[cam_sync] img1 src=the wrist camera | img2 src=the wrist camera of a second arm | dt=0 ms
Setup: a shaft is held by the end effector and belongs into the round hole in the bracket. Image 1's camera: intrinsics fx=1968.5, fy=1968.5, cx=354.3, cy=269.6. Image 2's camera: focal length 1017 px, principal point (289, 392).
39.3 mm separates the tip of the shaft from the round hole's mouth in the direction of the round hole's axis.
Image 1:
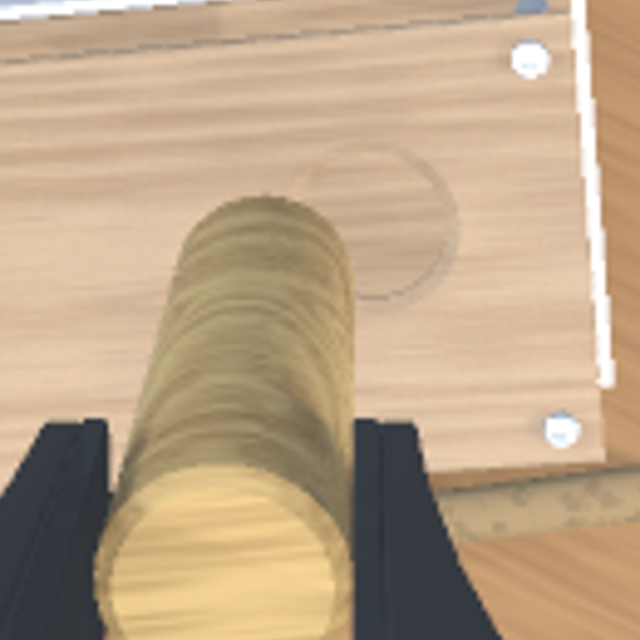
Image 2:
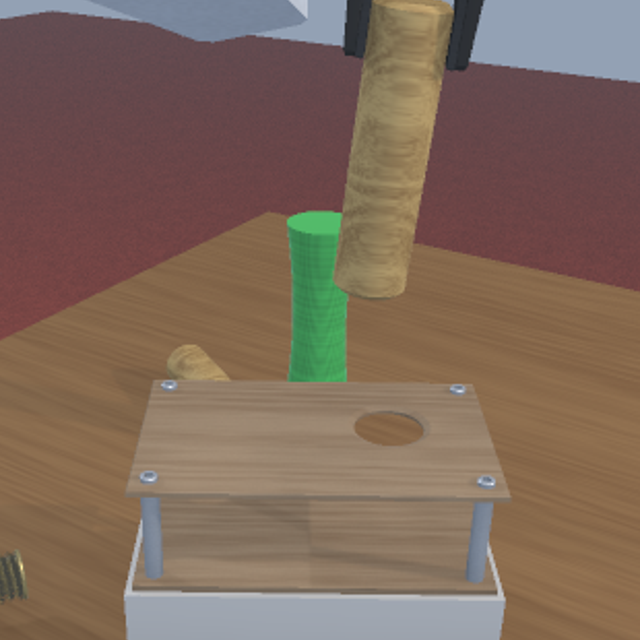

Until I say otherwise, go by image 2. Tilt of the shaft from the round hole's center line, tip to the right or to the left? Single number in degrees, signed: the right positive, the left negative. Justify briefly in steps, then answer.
Tip at (368, 287)
50 mm back along its center line: (397, 104)
If it were straight, that would be at (378, 102)
The difference has a component of 19.0 px to the right
At about 4.0 px/mm, that's 19.0 / 4.0 = 4.8 mm
Its back end leans asin(4.8 / 50) = 6° that way, so its tip points to the left
Answer: -6
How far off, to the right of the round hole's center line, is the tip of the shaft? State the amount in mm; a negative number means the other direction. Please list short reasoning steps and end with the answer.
Tip at (368, 287), round hole at (388, 425)
Gap along the axis ≈ 39.3 mm
Pushed straight in, it lands at (360, 412)
Its miss has a component of 28.8 px to the left
Scale that way ≈ 3.47 px/mm
Offset = 28.8 / 3.47 = 8.3 mm
Answer: -8.3
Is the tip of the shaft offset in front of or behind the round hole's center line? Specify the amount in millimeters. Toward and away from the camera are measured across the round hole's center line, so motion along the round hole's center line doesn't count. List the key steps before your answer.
Image 2: tip at (368, 287), round hole at (388, 425)
Image 1: tip at (265, 276), round hole at (369, 228)
Let g be the gap along the axis, d the offset away from image 2's camera, and s the offset to the right in image 2
s ≈ -8.3 mm
In image 2 it looks 37.2 mm out along the axis: 0.87 g + 0.5 d + 0.01 s = 37.2
In image 1 it looks 8.5 mm out along the axis: 0.31 g - 0.91 d - 0.26 s = 8.5
Solving: g = 39.2 mm, d = 6.4 mm
Answer: Behind, 6.4 mm
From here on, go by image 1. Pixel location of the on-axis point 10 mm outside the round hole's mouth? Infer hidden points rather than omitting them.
(362, 252)
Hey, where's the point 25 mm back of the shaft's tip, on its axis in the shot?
(254, 356)
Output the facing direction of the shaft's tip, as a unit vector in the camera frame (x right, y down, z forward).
[0.00, -0.32, 0.95]
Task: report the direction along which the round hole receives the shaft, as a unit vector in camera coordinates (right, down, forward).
[0.09, -0.32, 0.94]
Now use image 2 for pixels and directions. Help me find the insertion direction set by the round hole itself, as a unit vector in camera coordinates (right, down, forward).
[-0.02, 0.88, 0.47]
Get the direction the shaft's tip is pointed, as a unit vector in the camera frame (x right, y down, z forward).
[-0.11, 0.87, 0.48]
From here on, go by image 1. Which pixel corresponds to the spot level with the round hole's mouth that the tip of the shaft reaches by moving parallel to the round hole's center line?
(306, 180)
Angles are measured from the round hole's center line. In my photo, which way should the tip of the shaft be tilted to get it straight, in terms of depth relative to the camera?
Toward the camera
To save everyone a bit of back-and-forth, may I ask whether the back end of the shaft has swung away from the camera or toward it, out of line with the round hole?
Toward
